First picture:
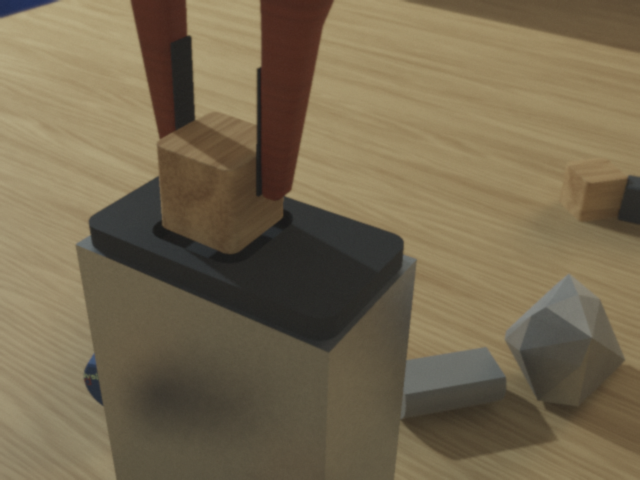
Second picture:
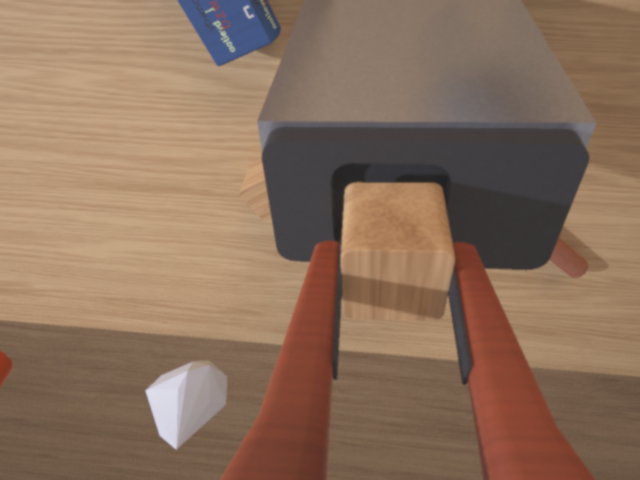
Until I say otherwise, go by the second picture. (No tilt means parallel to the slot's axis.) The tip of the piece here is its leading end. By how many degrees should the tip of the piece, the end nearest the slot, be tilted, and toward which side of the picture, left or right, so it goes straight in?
2° to the right
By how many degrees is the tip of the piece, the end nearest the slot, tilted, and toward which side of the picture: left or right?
2° to the left
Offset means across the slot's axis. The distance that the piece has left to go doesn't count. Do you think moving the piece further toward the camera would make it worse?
No
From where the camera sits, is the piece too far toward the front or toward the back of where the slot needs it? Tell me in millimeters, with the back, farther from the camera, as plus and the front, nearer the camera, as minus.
+1 mm
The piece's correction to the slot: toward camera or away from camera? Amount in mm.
Toward camera, 1 mm.
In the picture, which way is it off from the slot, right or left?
right
